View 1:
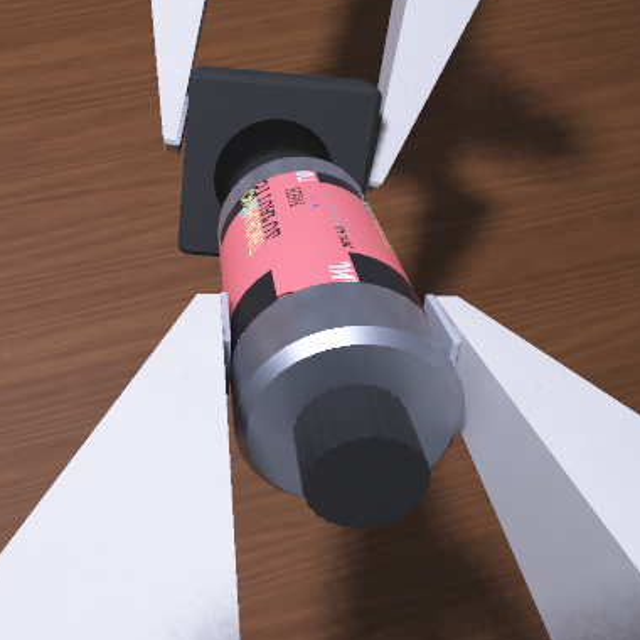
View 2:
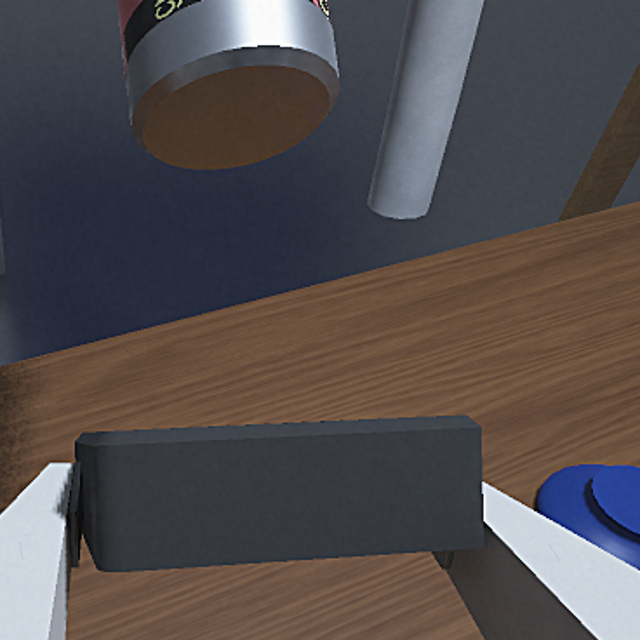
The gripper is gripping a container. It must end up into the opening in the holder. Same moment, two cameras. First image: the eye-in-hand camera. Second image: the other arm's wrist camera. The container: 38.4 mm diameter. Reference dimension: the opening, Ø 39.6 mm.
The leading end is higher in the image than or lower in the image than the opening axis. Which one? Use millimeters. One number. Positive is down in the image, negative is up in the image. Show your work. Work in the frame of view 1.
Leading end at (292, 225), opening at (273, 180)
Gap along the axis ≈ 55.8 mm
Pushed straight in, it lands at (274, 172)
Its miss has a component of 7.2 px up in the image
Scale that way ≈ 2.99 px/mm
Offset = 7.2 / 2.99 = 2.4 mm
Answer: -2.4
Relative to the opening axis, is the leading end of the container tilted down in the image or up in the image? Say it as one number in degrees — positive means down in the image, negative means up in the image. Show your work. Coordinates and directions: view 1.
Leading end at (292, 225)
50 mm back along its center line: (324, 337)
If it were straight, that would be at (320, 305)
The difference has a component of 33.3 px down in the image
At about 4.68 px/mm, that's 33.3 / 4.68 = 7.1 mm
Its back end leans asin(7.1 / 50) = 8° that way, so its leading end points up in the image
Answer: -8
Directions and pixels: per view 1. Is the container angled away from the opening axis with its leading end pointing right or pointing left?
Left
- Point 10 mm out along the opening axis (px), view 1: (276, 187)
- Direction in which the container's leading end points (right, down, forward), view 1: [-0.02, -0.52, 0.86]
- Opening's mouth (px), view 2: (242, 425)
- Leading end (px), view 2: (234, 123)
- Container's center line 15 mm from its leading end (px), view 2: (225, 47)
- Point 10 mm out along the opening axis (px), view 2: (240, 372)
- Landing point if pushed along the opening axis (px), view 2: (246, 424)
